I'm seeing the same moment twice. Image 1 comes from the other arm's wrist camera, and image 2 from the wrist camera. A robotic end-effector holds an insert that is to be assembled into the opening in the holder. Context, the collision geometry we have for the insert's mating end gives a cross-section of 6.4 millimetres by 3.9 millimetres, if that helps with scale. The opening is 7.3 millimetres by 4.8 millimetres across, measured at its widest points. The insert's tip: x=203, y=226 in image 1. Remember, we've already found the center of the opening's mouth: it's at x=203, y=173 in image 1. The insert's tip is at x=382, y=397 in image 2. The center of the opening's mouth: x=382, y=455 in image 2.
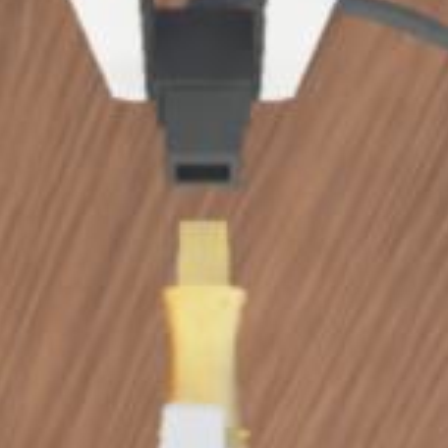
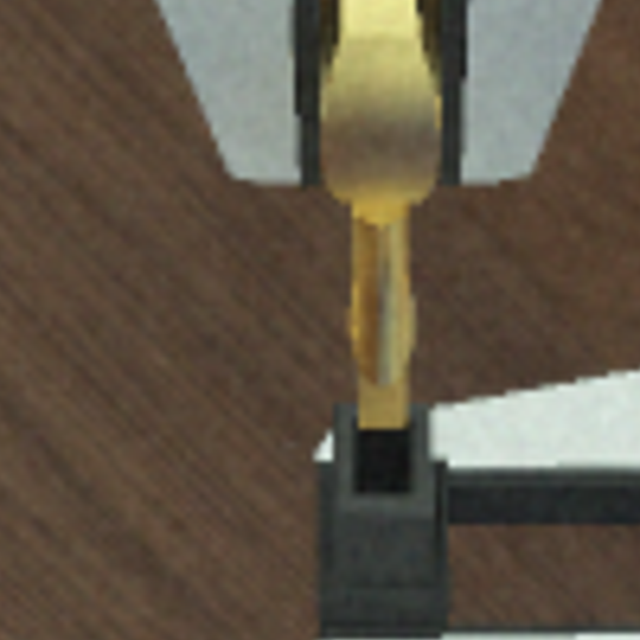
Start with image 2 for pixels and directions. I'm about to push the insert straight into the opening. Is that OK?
Yes. It's lined up and straight, so push it straight in.
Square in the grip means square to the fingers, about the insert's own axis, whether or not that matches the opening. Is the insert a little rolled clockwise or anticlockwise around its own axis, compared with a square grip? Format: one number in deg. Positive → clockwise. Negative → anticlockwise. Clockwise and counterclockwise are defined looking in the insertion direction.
0.0
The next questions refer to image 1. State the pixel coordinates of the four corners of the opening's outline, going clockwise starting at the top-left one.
x=176, y=163, x=230, y=163, x=229, y=182, x=177, y=182
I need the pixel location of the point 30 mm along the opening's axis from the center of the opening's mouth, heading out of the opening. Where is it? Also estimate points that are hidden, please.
x=203, y=372
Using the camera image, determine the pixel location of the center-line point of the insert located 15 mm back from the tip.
x=203, y=326
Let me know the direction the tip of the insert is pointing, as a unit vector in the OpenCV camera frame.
[0.00, -0.89, 0.45]
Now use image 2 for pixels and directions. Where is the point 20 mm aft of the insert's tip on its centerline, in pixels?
x=381, y=243
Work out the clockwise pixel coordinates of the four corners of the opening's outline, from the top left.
x=353, y=418, x=411, y=417, x=412, y=493, x=353, y=494
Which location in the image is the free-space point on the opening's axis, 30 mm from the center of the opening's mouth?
x=380, y=231
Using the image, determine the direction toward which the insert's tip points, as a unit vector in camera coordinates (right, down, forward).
[0.00, 0.44, 0.90]
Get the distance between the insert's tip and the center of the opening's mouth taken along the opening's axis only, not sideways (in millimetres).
9 mm
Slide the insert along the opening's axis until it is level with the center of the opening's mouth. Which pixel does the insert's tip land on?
x=382, y=455
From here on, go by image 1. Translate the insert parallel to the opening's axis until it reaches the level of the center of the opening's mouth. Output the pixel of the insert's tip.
x=203, y=173
